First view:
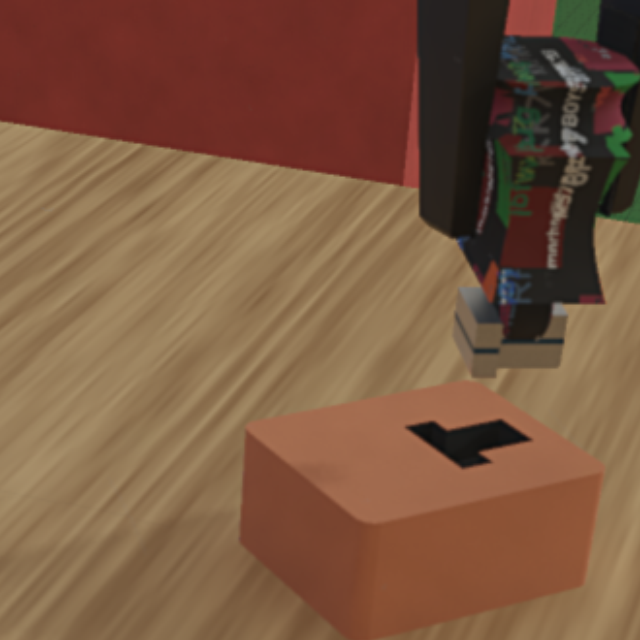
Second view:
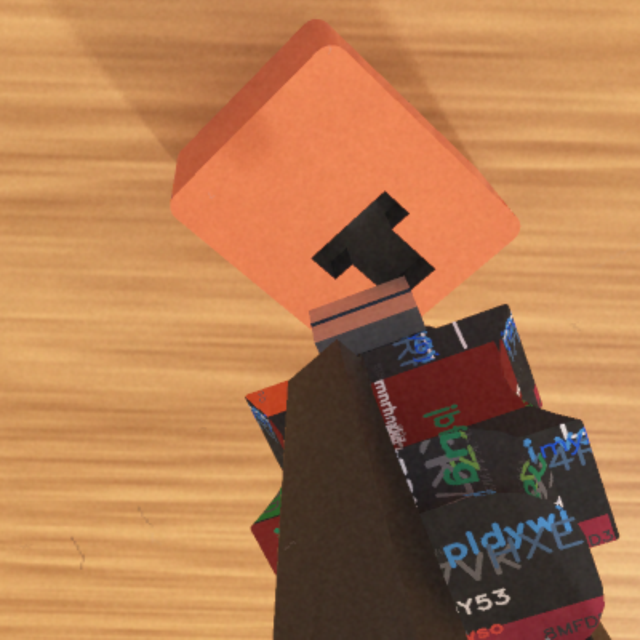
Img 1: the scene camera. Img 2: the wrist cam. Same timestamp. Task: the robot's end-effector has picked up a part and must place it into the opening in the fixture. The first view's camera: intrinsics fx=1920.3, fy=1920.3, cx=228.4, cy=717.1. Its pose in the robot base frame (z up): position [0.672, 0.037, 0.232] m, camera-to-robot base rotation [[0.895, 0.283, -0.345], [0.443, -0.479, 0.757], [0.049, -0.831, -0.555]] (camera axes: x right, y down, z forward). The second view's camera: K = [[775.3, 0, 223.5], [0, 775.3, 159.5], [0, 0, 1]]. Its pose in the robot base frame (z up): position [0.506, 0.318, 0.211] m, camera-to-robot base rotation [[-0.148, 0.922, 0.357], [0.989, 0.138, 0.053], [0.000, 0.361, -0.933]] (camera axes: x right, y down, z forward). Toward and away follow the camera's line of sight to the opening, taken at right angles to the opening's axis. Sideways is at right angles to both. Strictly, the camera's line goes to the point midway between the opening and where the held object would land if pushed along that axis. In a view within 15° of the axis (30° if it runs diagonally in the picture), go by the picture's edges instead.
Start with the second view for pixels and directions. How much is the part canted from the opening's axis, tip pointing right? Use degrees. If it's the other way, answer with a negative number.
0
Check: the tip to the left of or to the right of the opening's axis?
left
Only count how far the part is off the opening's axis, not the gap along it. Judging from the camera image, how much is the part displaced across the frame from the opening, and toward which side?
6.3 mm toward the left
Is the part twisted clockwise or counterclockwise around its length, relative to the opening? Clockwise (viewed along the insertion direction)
clockwise
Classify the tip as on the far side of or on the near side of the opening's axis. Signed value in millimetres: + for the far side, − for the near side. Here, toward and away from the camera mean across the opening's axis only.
2.6
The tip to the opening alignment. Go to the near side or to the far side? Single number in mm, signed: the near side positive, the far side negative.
2.6
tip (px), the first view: (507, 359)
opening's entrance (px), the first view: (475, 438)
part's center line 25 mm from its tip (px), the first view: (526, 225)
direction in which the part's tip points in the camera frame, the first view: [-0.05, 0.83, 0.55]
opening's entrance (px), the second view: (382, 256)
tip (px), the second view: (371, 330)
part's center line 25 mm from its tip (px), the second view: (402, 428)
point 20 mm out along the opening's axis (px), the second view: (404, 311)
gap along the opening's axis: 18.8 mm
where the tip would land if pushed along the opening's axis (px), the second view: (355, 277)
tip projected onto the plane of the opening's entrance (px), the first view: (494, 453)
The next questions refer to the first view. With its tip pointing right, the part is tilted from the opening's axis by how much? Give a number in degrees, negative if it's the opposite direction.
0
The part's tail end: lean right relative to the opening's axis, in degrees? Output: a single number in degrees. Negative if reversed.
0
